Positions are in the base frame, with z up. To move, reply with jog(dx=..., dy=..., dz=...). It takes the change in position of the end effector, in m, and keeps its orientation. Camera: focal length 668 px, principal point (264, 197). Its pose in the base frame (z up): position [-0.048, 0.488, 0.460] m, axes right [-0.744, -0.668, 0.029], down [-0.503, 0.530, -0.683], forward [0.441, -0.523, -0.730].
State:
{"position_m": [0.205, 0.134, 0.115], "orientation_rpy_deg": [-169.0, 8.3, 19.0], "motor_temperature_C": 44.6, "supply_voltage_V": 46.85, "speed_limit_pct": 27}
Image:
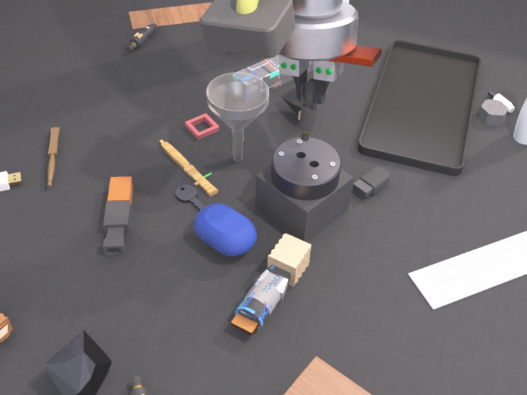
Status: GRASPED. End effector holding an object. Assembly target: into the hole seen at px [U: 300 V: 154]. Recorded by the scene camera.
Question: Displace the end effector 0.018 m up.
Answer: jog(dx=0.000, dy=0.000, dz=0.018)

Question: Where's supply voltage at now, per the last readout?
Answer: 46.85 V
